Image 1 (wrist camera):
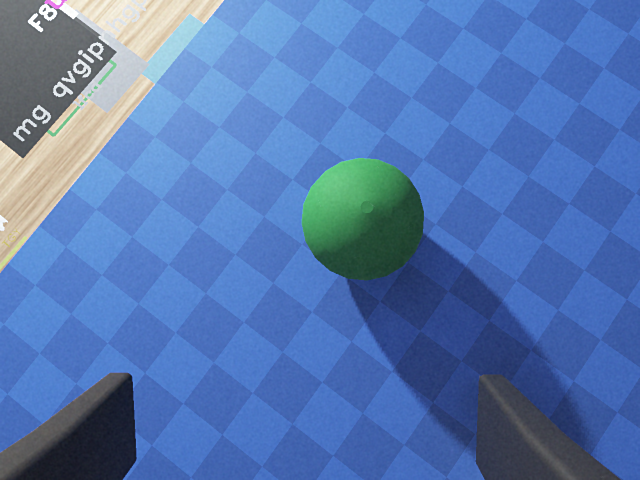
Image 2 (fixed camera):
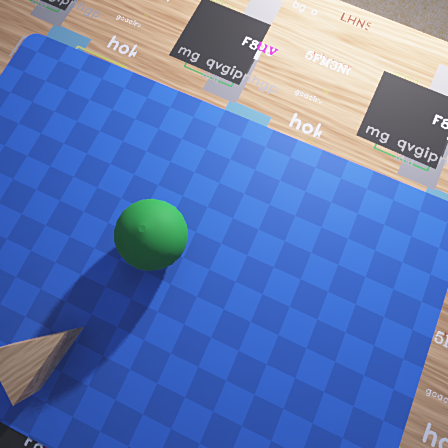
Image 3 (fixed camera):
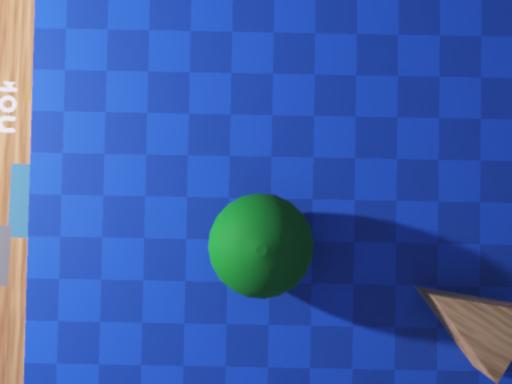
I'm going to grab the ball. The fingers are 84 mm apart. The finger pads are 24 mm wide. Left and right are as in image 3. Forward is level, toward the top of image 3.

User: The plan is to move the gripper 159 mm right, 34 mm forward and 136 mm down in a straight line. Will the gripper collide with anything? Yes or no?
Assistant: No
